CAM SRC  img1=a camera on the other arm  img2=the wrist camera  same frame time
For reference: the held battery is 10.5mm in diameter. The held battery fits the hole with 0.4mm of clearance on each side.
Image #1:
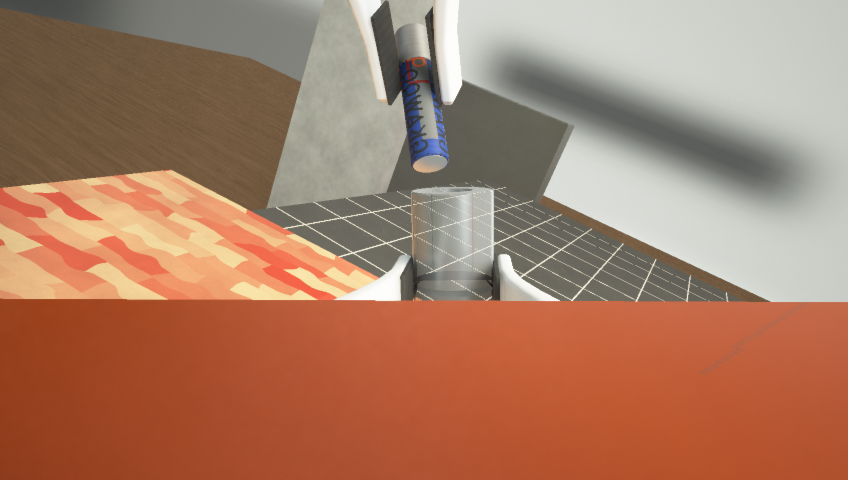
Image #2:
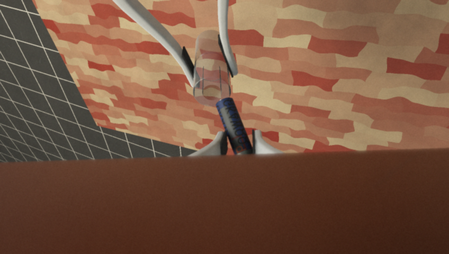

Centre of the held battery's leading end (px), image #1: (430, 164)
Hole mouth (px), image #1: (451, 190)
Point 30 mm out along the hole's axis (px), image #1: (450, 73)
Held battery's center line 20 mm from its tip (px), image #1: (421, 102)
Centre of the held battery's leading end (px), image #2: (224, 101)
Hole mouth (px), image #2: (212, 92)
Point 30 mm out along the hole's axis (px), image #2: (212, 129)
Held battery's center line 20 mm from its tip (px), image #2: (236, 133)
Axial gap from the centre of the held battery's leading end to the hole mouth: 6.8 mm
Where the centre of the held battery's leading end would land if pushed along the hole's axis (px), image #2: (223, 94)
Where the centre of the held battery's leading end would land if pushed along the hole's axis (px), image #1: (430, 189)
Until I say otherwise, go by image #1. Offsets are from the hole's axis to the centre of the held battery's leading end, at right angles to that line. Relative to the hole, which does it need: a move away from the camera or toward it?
toward
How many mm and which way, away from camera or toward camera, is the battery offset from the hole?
3.9 mm away from the camera.
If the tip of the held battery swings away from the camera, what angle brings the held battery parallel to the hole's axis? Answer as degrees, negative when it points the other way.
30
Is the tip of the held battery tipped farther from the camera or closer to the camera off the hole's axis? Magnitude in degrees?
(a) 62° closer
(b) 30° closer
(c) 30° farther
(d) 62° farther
b
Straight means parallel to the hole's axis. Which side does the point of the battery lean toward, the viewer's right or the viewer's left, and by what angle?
The viewer's right, 7°
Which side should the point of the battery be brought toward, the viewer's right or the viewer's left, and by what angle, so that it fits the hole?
The viewer's left, 7°
